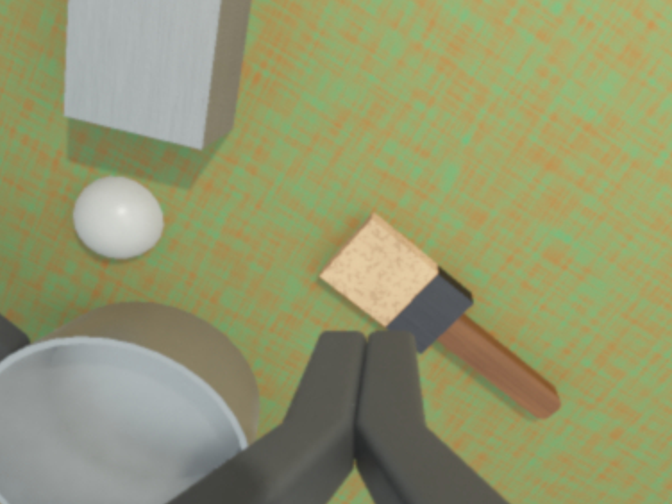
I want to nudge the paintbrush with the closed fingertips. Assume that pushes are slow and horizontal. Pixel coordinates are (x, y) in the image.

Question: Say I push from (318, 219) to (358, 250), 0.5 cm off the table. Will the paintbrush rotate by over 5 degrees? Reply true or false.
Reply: false
